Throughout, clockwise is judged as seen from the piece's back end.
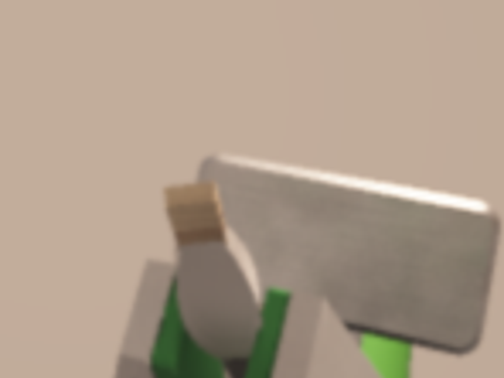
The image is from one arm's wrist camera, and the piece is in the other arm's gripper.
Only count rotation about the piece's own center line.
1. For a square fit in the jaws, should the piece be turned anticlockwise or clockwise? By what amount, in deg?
anticlockwise, 19.5 degrees
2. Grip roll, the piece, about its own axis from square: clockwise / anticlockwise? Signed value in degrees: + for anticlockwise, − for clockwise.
-19.5
